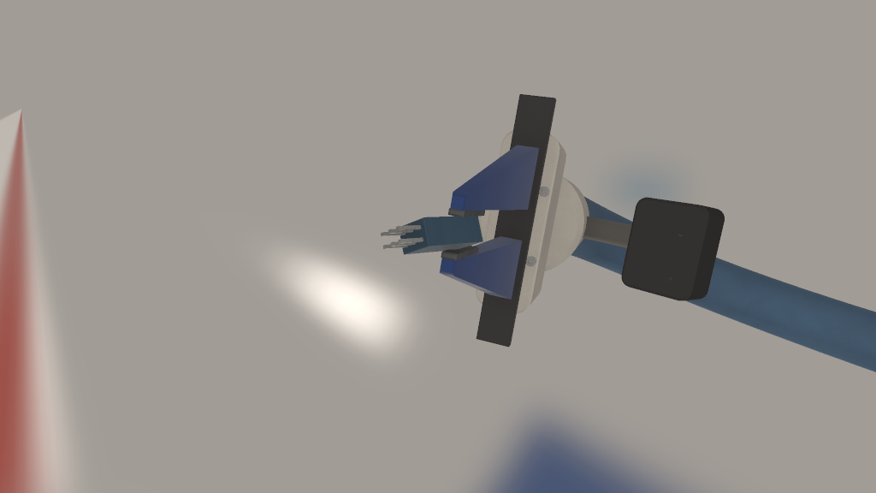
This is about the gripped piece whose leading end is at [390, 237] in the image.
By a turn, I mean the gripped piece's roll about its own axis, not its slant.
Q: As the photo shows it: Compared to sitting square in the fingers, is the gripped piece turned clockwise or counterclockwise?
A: Counterclockwise
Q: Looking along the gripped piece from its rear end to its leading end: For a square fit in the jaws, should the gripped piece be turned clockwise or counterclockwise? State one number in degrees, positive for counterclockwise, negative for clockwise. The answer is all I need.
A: 24
